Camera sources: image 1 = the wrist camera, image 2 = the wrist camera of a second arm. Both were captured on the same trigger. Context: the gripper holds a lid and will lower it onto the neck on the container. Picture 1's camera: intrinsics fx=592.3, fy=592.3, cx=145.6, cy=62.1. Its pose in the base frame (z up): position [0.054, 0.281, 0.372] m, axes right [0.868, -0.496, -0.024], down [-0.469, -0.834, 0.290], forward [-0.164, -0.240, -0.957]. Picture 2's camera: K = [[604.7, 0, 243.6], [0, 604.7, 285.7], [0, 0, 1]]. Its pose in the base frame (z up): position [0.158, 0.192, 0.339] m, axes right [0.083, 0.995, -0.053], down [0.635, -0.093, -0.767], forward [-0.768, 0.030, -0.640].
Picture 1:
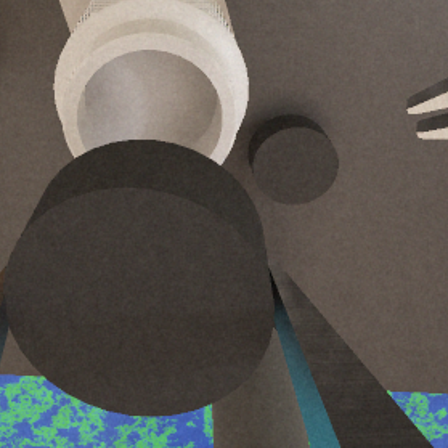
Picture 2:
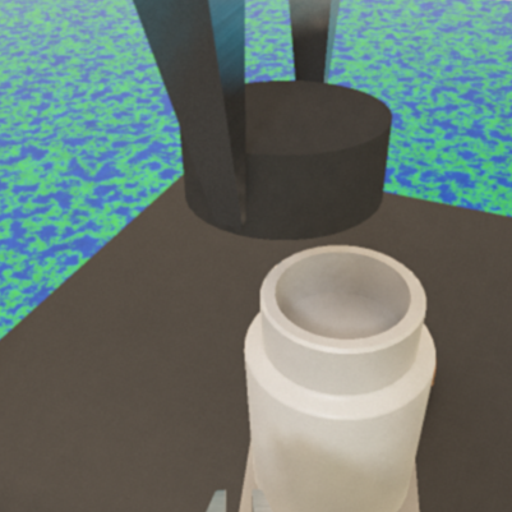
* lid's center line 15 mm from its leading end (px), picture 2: (283, 139)
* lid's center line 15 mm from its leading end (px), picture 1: (139, 286)
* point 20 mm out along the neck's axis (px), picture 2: (345, 238)
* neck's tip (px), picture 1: (149, 120)
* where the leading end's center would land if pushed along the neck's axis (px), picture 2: (284, 277)

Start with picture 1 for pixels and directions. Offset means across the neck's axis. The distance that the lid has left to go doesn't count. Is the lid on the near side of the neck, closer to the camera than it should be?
No

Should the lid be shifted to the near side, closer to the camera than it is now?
Yes
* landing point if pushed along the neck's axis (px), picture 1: (149, 180)

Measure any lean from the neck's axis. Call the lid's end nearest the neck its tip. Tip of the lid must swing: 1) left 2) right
1
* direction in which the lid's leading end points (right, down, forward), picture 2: [0.02, 0.81, 0.58]
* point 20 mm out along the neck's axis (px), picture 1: (148, 150)
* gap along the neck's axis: 32.0 mm
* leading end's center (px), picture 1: (146, 245)
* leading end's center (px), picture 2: (283, 190)
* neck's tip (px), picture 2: (341, 292)
